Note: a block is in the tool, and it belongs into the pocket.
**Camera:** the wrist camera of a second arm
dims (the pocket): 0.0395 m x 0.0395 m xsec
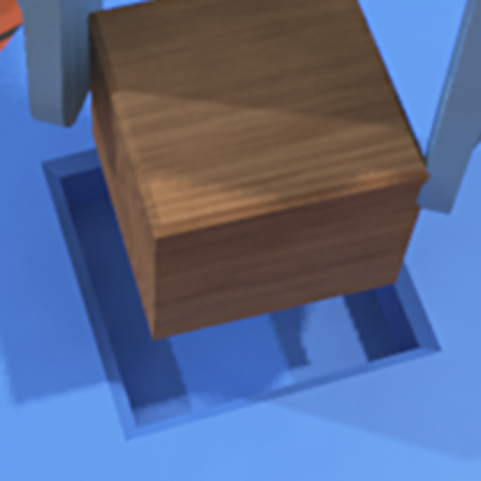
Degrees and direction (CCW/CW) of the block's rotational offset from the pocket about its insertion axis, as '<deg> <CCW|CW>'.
2 CW
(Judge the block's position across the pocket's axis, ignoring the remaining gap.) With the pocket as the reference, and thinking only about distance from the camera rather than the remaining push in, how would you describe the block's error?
Further from the camera than the target
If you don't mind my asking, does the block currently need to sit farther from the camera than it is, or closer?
closer
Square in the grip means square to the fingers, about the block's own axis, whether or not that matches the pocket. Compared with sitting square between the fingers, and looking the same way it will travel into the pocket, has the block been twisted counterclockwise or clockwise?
counterclockwise
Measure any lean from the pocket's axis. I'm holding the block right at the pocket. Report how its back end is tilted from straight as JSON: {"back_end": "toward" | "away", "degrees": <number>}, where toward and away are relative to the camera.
{"back_end": "away", "degrees": 2}
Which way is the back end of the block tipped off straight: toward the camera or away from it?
The back end is tipped away from the camera.
